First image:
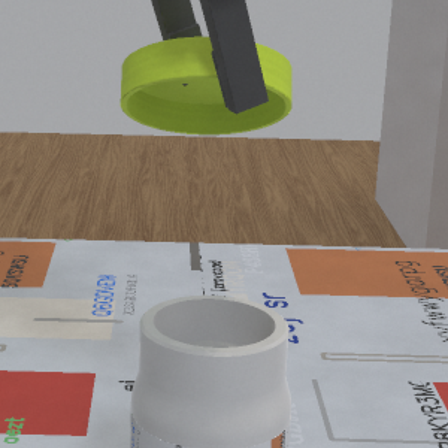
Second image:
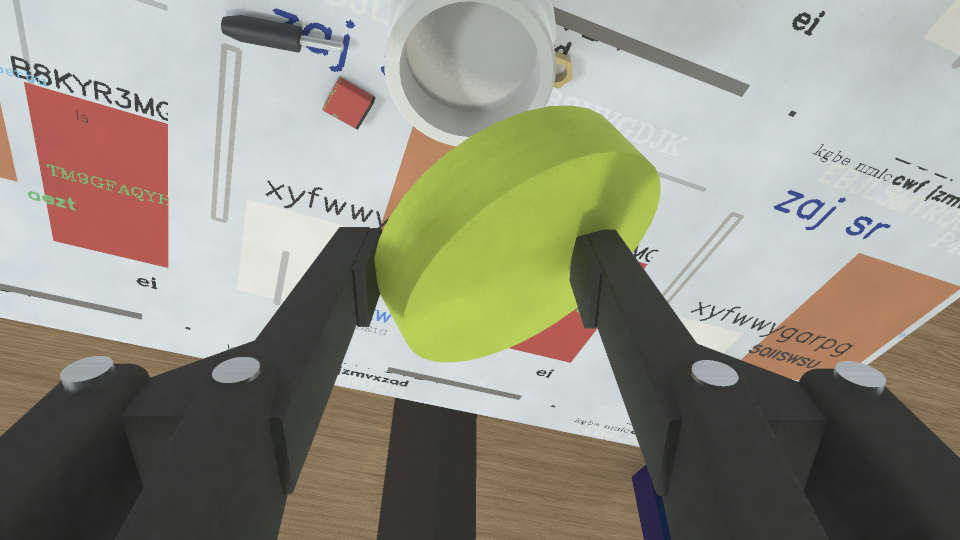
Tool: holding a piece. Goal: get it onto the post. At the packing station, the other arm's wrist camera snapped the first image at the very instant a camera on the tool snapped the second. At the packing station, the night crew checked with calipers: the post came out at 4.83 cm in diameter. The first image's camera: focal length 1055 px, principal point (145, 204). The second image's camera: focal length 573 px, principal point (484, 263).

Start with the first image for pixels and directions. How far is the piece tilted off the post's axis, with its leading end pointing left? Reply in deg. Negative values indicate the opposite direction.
-1
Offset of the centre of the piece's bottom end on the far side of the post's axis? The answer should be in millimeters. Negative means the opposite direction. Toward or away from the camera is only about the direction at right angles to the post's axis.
6
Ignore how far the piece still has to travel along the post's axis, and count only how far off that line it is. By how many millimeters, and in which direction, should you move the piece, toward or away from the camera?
6 mm toward the camera
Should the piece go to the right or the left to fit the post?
It should go to the right.
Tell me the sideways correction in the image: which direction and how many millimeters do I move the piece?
Right, 5 mm
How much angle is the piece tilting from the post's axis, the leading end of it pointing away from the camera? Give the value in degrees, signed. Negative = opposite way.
-32
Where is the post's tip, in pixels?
(214, 322)
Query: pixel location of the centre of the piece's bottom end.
(205, 108)
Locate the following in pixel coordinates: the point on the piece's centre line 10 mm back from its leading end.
(206, 77)
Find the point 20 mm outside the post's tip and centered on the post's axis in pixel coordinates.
(216, 264)
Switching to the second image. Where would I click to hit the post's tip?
(470, 74)
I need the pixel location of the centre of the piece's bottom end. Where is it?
(504, 224)
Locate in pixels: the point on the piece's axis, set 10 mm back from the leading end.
(532, 262)
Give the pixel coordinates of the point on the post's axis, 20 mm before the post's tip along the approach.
(469, 109)
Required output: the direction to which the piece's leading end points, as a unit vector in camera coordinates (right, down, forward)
[-0.49, -0.72, 0.49]
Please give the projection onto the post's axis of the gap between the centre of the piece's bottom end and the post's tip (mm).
69 mm
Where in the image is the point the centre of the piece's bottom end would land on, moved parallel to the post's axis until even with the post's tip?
(497, 66)
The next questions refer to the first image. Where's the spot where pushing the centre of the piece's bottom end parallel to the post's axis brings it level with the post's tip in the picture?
(198, 314)
